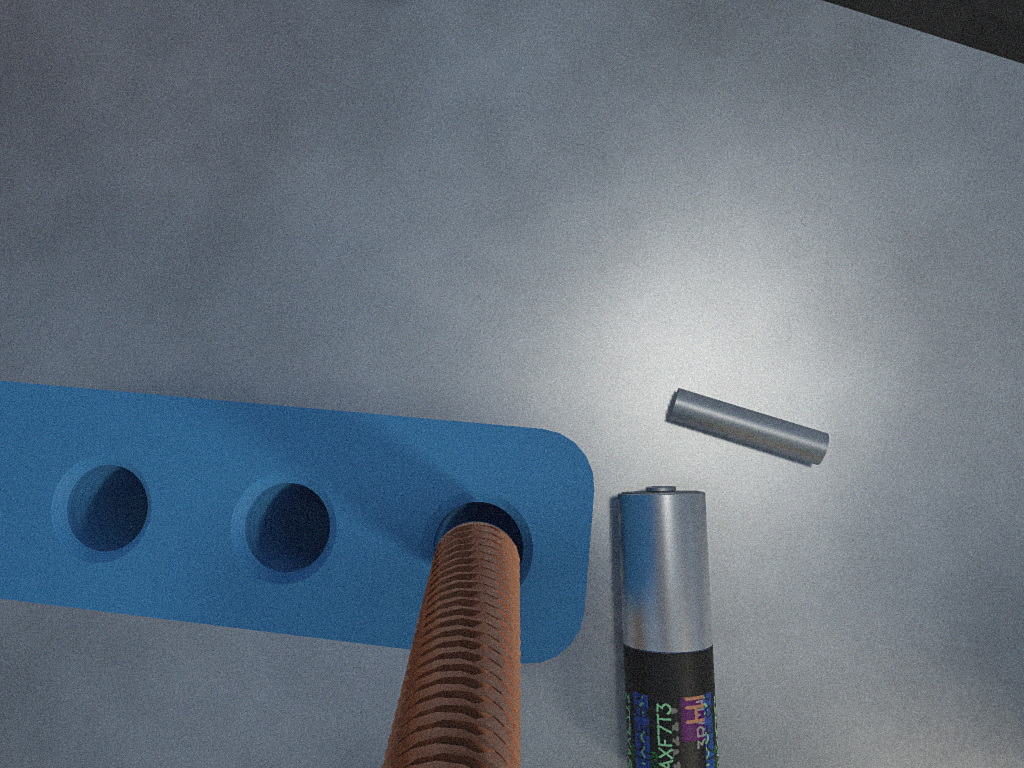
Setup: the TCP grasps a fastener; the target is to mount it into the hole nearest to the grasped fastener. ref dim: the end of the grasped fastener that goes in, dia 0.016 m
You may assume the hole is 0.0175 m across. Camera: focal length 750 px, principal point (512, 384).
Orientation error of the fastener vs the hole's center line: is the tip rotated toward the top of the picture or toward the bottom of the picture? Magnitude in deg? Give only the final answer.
up, 20°

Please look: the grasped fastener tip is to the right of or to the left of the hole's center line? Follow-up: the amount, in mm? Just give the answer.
right, 0.7 mm

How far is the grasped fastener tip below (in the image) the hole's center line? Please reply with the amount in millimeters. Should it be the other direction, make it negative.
1.4

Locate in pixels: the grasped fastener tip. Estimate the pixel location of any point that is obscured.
(476, 559)

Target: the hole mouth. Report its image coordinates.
(476, 548)

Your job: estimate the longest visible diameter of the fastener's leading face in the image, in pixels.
79 px

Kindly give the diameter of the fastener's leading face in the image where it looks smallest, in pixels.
72 px

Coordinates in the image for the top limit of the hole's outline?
(476, 502)

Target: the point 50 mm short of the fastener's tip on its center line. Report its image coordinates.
(454, 754)

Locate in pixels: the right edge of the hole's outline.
(522, 549)

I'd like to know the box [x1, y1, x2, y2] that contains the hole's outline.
[430, 502, 522, 596]

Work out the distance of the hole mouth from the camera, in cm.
14.5 cm

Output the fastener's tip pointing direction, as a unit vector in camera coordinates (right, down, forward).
[0.01, -0.23, 0.97]

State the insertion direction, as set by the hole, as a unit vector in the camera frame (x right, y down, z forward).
[0.10, 0.11, 0.99]

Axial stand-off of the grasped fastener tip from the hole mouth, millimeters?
Unclear when looking along the axis: about 0 to 10 mm. A look from the side would settle it.

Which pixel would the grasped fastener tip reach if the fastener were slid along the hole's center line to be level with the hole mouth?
(480, 556)

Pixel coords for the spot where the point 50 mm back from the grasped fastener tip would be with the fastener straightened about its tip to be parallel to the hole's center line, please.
(412, 611)
